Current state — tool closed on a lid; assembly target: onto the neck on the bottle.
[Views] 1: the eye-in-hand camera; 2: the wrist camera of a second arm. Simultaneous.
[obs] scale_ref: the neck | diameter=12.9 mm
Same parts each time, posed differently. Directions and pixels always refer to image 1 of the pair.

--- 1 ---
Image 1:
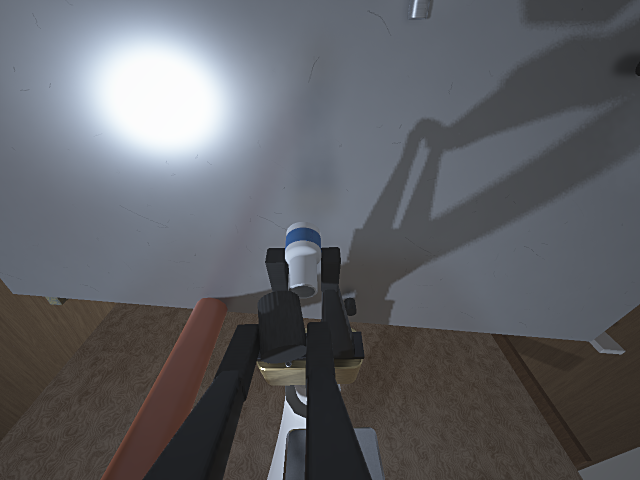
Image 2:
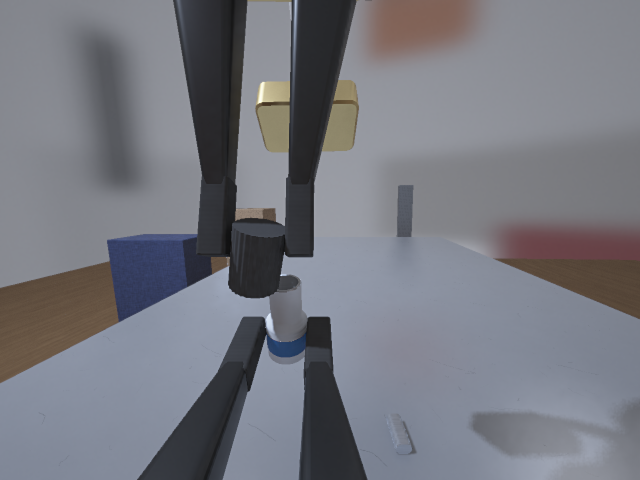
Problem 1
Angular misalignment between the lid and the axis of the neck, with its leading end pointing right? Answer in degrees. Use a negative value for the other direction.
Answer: -10
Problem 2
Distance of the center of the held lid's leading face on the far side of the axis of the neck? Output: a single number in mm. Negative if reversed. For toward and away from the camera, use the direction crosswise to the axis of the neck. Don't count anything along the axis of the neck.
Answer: 5.6
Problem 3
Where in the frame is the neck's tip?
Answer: (302, 291)
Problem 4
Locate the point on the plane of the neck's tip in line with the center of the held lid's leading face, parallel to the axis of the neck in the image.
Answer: (279, 297)
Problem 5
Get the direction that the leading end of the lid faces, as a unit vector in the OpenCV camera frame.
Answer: [-0.21, -0.73, 0.65]

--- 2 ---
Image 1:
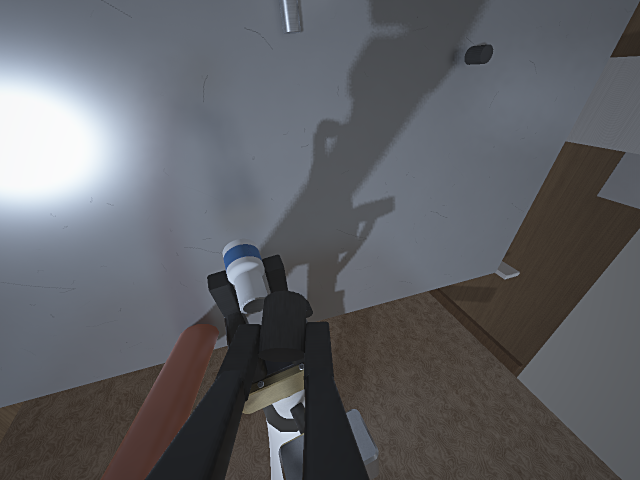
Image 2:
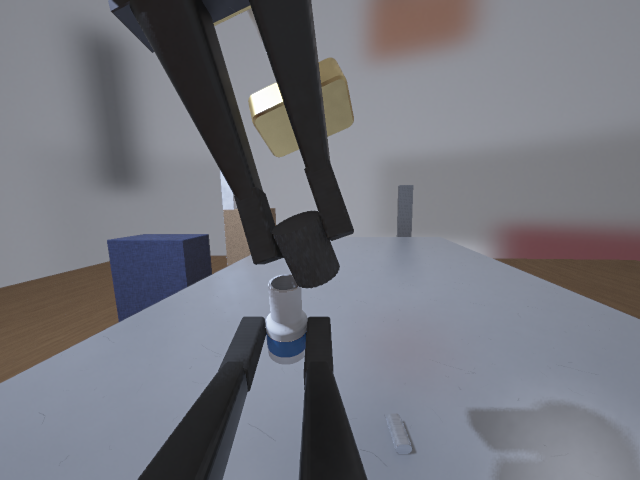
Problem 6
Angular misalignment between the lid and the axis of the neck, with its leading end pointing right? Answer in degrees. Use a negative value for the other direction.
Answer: 21
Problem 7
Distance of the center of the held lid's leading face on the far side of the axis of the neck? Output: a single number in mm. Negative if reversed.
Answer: -1.2
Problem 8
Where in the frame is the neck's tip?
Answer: (255, 306)
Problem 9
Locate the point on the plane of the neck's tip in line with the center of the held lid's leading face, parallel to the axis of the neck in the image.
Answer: (283, 294)
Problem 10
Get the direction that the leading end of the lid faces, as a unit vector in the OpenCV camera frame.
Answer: [-0.03, -0.76, 0.65]

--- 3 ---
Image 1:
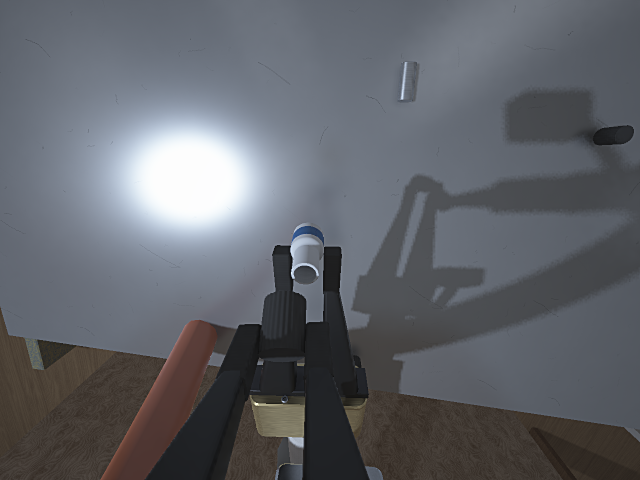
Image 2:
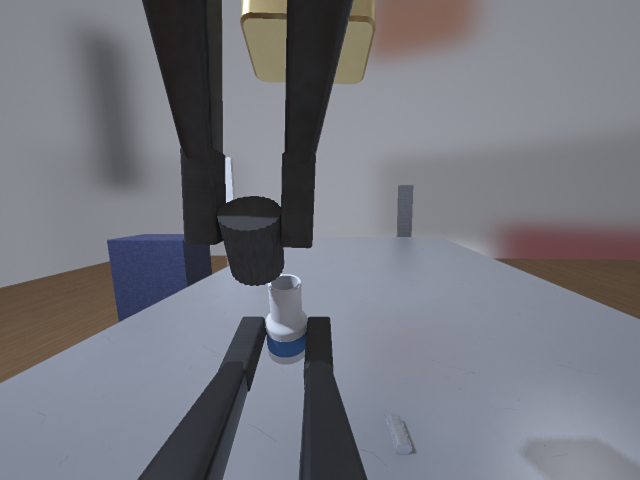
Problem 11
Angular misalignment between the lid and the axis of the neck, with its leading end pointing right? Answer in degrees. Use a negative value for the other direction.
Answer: -5
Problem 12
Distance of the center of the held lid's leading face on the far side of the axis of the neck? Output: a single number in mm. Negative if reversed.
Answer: 7.4
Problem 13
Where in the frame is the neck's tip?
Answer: (305, 274)
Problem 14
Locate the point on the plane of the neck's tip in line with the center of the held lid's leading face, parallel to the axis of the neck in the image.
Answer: (288, 284)
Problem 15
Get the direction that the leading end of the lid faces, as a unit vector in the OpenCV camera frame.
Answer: [-0.03, -0.76, 0.65]

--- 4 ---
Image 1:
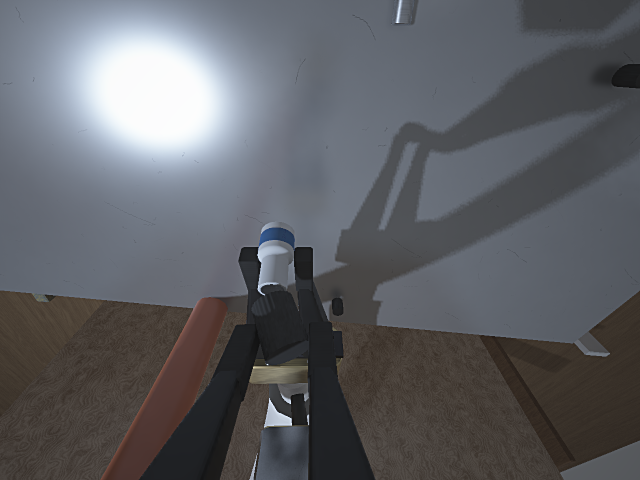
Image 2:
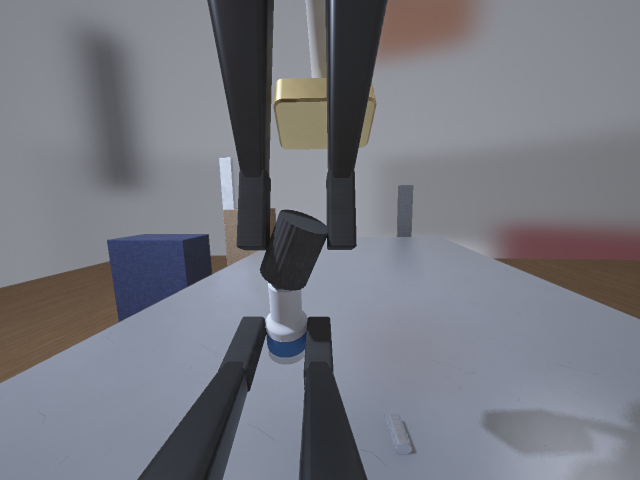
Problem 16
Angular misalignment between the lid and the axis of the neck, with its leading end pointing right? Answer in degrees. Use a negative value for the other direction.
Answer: -21
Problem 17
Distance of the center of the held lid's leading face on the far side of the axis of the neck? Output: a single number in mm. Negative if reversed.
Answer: 2.7
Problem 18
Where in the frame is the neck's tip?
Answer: (272, 290)
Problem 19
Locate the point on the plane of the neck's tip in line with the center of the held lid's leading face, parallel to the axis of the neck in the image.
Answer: (273, 293)
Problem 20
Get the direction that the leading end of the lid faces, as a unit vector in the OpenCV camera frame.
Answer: [-0.39, -0.69, 0.61]
